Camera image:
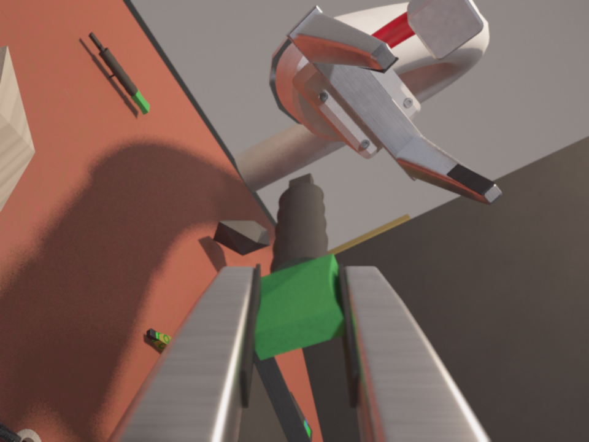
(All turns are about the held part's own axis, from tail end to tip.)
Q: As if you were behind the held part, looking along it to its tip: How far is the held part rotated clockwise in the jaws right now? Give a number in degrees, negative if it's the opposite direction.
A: -21
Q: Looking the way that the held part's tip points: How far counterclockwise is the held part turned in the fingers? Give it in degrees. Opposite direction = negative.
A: +21
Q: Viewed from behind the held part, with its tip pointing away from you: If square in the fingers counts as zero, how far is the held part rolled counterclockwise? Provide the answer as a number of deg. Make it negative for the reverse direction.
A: +21
